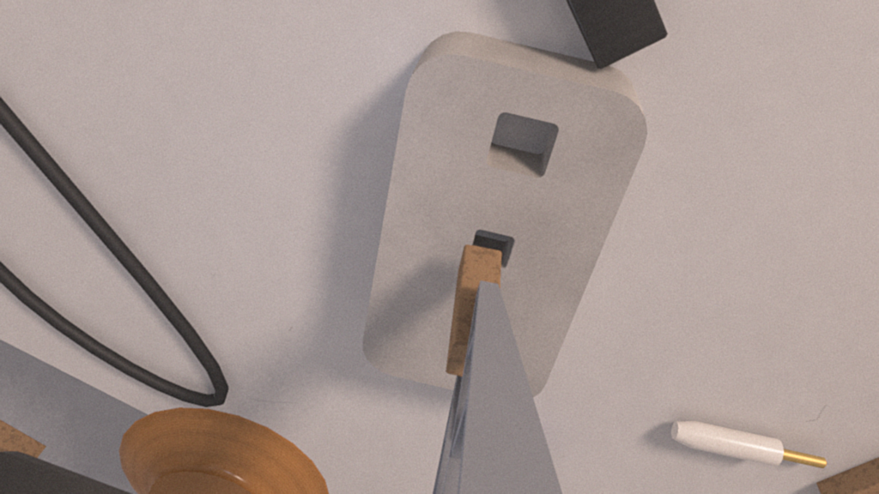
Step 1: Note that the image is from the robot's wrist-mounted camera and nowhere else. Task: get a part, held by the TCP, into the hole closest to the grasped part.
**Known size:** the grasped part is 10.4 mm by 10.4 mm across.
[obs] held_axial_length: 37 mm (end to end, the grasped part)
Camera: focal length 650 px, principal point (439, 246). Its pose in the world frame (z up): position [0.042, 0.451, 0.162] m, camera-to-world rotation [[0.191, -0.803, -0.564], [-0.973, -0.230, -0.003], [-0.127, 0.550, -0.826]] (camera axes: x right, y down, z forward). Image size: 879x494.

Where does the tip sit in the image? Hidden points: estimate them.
(479, 262)
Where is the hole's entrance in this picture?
(491, 249)
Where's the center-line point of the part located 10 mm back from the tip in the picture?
(477, 285)
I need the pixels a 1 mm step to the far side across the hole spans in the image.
2.9
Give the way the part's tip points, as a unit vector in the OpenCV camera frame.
[0.10, -0.60, 0.79]
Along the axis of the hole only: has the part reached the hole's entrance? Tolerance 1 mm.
no
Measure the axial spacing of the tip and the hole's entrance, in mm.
8.4 mm
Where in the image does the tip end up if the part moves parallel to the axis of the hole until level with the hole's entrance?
(481, 245)
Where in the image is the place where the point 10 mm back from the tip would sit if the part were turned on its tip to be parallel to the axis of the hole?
(476, 283)
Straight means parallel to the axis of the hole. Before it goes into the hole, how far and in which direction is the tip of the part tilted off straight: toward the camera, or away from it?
3° toward the camera
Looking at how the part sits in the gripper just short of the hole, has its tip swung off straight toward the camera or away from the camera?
Its tip has swung 3° toward the camera.
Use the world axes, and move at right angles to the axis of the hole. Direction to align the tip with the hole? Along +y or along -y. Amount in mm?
-y, 2.9 mm
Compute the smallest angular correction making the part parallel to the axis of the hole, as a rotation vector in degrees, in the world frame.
[-2, 3, 0]
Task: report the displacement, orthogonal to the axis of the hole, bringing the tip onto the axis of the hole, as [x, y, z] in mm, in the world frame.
[-0.6, -2.9, 0.0]
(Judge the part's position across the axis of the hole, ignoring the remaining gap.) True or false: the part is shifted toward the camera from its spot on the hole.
True
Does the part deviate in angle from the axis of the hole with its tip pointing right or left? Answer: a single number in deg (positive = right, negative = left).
-2
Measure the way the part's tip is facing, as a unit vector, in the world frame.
[0.06, 0.04, -1.00]
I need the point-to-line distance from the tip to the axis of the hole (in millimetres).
3.0 mm
